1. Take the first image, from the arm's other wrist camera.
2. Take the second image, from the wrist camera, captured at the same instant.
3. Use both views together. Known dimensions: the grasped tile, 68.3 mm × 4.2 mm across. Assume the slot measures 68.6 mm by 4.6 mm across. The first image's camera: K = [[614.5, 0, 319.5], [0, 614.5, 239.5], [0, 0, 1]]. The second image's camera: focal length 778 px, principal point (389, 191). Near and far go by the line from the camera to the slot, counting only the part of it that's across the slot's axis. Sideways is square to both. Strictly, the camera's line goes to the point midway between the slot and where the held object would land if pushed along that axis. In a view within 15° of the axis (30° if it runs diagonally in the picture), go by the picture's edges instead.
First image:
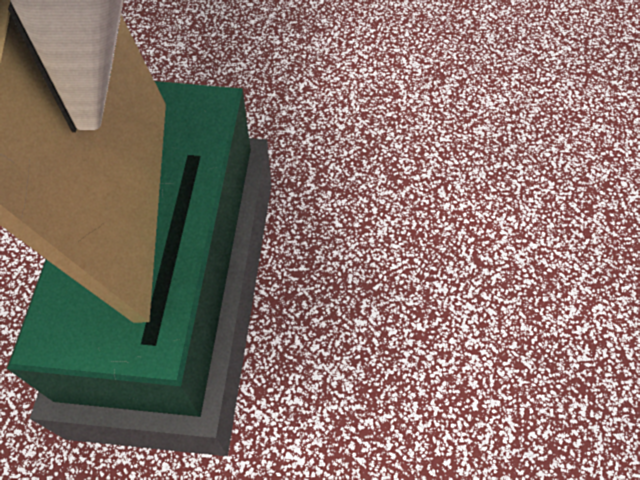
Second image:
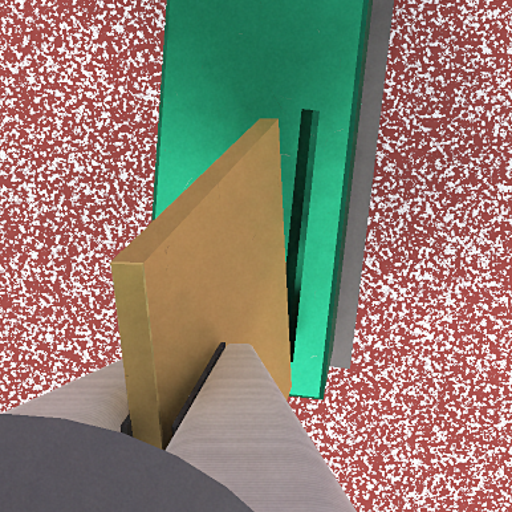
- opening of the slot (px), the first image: (173, 242)
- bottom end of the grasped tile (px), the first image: (150, 206)
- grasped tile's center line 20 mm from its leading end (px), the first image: (127, 173)
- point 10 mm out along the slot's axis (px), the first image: (166, 226)
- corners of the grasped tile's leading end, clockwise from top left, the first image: (152, 105), (165, 104), (149, 322), (133, 322)
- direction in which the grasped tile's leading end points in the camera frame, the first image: [0.05, 0.37, 0.93]
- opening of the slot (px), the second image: (297, 239)
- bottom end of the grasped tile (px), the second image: (276, 259)
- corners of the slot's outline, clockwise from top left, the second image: (301, 108), (319, 110), (293, 362), (276, 360)
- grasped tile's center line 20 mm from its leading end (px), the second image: (257, 296)
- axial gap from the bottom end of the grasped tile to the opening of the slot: 21.1 mm
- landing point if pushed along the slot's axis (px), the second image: (288, 238)
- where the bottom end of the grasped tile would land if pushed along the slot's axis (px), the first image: (165, 241)
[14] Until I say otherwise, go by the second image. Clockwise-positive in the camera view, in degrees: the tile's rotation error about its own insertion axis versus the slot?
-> -6.9°
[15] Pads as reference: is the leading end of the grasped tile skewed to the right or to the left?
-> right
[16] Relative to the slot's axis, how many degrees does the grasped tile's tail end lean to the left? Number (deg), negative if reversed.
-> 0.1
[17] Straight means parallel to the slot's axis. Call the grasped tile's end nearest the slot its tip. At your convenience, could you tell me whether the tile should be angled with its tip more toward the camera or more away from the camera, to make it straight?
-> Away
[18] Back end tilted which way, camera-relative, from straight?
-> Away from the camera.
